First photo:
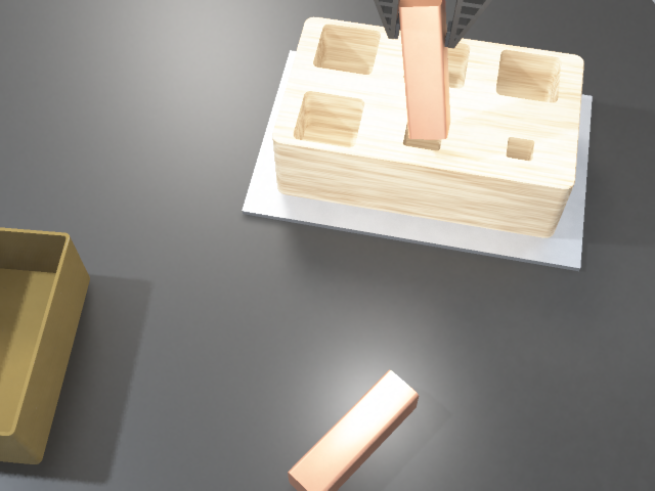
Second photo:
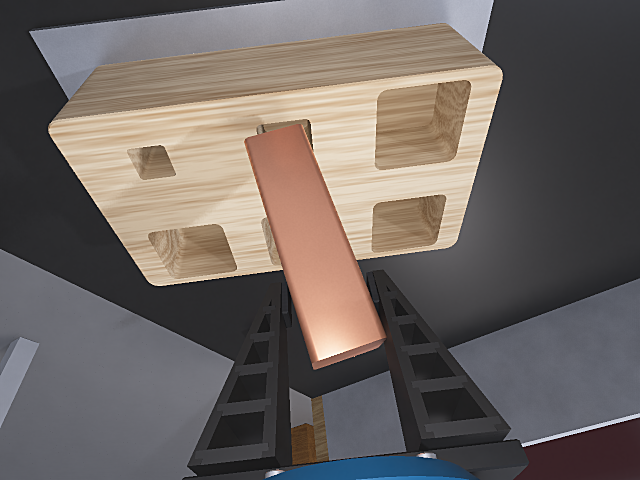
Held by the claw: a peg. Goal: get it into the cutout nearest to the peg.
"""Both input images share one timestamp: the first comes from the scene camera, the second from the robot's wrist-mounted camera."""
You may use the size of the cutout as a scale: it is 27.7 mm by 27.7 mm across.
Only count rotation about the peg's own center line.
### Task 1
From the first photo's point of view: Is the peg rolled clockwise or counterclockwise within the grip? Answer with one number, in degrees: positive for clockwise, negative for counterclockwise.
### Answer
3
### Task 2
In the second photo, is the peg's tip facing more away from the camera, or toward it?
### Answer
Away
